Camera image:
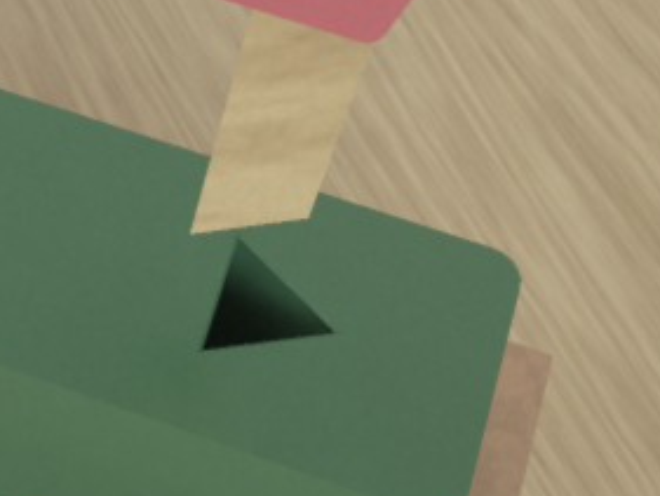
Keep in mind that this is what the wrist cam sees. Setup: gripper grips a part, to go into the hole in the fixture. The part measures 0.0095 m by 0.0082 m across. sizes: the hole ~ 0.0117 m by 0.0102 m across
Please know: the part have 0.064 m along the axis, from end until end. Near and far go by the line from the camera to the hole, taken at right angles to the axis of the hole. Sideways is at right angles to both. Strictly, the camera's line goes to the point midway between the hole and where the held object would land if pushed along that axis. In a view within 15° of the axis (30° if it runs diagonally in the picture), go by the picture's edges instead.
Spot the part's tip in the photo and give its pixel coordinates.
[240, 196]

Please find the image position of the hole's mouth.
[258, 305]

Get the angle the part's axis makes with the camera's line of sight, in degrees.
32°

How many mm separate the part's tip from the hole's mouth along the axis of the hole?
16.2 mm

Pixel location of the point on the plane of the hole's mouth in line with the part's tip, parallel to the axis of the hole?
[210, 288]

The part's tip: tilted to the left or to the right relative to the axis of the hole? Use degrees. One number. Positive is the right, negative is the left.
1
